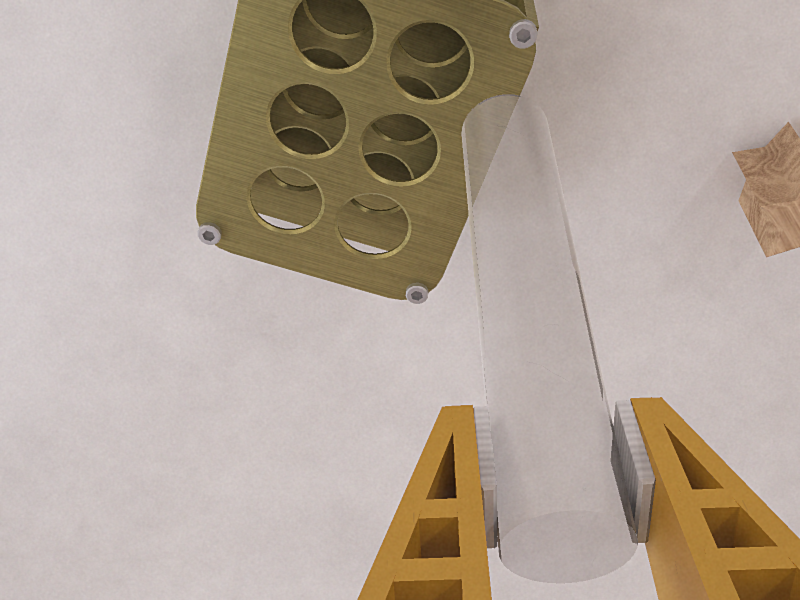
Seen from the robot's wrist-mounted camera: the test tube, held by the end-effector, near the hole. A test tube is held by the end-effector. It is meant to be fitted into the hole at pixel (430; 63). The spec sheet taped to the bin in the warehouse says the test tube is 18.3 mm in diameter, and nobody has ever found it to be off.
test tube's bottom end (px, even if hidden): [504, 129]
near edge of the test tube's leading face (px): [505, 95]
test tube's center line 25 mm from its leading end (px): [515, 202]
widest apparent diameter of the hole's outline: 81 px
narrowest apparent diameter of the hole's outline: 77 px
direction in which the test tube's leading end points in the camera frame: [0.00, -0.69, 0.72]
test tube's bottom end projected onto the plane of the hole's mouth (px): [498, 57]
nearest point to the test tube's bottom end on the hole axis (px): [425, 135]
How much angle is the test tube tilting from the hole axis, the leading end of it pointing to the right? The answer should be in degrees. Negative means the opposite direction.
-3
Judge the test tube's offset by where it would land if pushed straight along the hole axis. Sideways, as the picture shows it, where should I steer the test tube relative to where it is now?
Further left
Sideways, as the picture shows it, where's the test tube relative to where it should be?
Too far right
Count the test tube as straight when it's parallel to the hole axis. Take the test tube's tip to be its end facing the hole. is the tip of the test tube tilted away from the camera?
no
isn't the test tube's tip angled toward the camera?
yes
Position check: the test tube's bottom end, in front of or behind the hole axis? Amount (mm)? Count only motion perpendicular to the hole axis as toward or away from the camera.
in front, 1.0 mm
